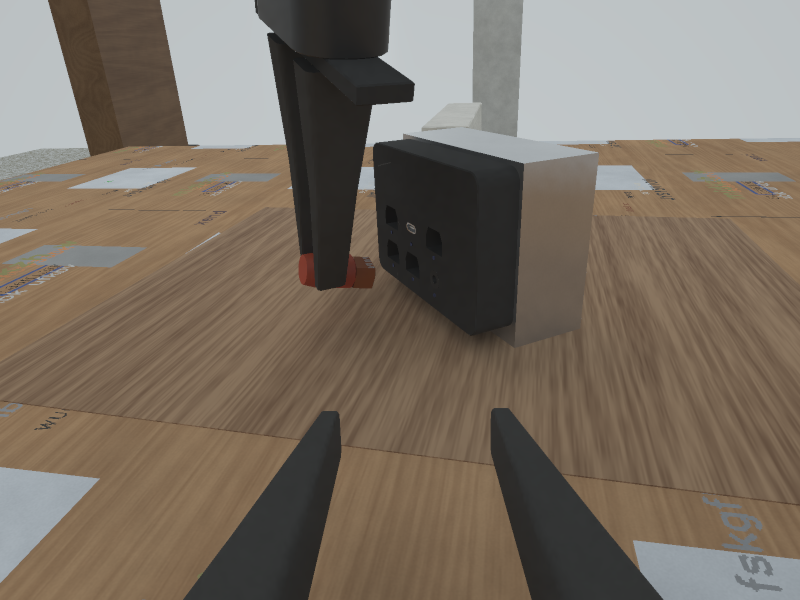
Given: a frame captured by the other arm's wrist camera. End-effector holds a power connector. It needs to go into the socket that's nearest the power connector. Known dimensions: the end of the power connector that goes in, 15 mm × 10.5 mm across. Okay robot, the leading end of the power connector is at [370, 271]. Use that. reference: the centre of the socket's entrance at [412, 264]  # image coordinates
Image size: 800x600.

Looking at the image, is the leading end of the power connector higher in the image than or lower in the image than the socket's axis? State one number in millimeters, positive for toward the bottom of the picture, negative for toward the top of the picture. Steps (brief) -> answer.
Tip at [370, 271], socket at [412, 264]
Gap along the axis ≈ 23.1 mm
Pushed straight in, it lands at [410, 262]
Its miss has a component of 1.7 px toward the top of the picture
Scale that way ≈ 1.92 px/mm
Offset = 1.7 / 1.92 = 0.9 mm
Answer: -0.9
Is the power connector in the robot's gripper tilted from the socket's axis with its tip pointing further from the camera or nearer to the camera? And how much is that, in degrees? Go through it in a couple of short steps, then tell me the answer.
Tip at [370, 271]
30 mm back along its center line: [312, 269]
If it were straight, that would be at [312, 283]
The difference has a component of 1.1 px nearer to the camera
At about 0.49 px/mm, that's 1.1 / 0.49 = 2.2 mm
Its rear end leans asin(2.2 / 30) = 4° that way, so its tip points further from the camera
Answer: further, 4°
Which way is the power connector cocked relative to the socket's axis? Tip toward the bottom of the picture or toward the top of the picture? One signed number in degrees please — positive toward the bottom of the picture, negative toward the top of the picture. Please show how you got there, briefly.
Tip at [370, 271]
30 mm back along its center line: [312, 269]
If it were straight, that would be at [312, 283]
The difference has a component of 13.1 px toward the top of the picture
At about 2.07 px/mm, that's 13.1 / 2.07 = 6.3 mm
Its rear end leans asin(6.3 / 30) = 12° that way, so its tip points toward the bottom of the picture
Answer: +12
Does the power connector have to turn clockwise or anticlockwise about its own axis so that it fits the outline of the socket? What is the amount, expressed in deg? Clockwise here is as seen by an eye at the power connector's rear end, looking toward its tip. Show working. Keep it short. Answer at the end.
Across its tip, its midline runs from [367, 279] to [372, 262]
Matched to the socket, that would run from [368, 281] to [371, 261]
So it's rolled about 15° clockwise
Answer: anticlockwise, 15°
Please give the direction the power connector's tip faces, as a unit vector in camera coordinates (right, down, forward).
[0.89, 0.00, 0.45]
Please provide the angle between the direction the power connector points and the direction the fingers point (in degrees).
78°
